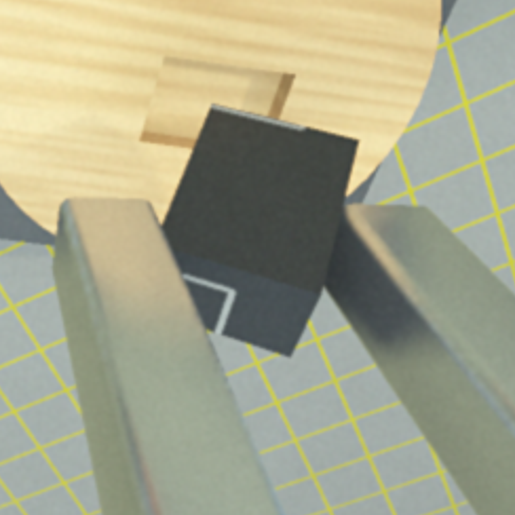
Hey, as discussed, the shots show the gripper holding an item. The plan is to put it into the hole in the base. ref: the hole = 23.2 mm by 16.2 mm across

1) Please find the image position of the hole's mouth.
[215, 108]

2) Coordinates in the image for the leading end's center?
[271, 155]

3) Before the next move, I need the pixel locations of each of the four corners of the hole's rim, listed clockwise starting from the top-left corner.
[164, 55], [296, 74], [263, 158], [138, 141]

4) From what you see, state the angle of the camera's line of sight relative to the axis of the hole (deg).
28

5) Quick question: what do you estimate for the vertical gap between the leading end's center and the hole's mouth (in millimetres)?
17.5

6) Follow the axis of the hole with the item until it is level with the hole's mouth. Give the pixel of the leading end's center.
[239, 112]

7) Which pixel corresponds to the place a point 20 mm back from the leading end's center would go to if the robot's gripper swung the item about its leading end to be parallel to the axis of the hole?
[317, 218]

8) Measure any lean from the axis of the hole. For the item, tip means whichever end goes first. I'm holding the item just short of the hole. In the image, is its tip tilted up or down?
Up

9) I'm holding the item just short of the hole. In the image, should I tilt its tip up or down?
Down

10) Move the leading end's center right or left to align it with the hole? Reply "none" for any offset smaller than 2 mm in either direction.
Left

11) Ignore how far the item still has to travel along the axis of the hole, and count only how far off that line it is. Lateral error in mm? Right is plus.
4.3 mm

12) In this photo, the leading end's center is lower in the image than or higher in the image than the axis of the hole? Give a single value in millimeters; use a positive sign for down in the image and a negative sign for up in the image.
0.7

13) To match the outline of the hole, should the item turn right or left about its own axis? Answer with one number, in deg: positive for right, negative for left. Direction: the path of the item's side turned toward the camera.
7

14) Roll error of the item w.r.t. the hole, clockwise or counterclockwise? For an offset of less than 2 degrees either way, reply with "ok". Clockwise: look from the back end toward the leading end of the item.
Counterclockwise

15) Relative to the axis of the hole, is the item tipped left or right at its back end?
Left

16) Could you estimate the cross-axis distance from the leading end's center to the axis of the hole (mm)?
4.4
